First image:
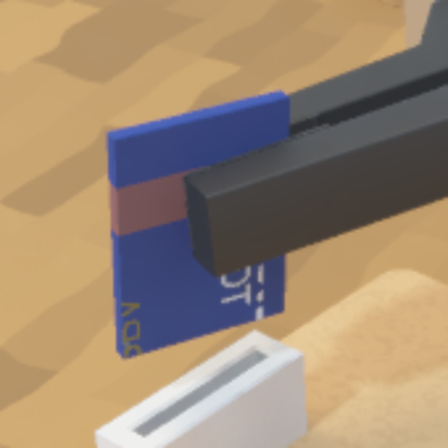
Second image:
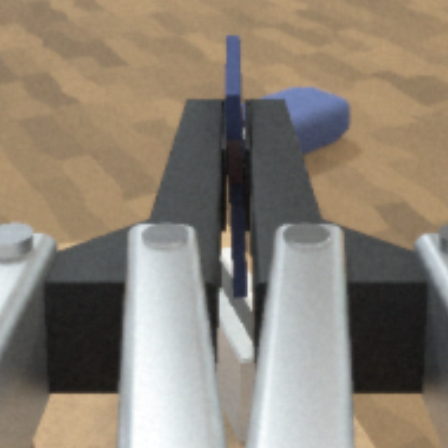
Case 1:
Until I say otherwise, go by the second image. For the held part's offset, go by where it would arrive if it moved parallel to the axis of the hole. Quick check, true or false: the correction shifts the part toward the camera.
False
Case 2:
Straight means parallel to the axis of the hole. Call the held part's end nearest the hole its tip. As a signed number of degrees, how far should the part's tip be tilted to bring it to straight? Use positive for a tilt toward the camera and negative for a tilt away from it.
+3°
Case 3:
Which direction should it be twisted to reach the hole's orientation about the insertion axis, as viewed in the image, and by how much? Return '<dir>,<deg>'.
counterclockwise,18
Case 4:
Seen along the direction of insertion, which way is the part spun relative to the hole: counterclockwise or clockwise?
It's spun clockwise.
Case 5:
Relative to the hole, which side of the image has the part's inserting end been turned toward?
Right
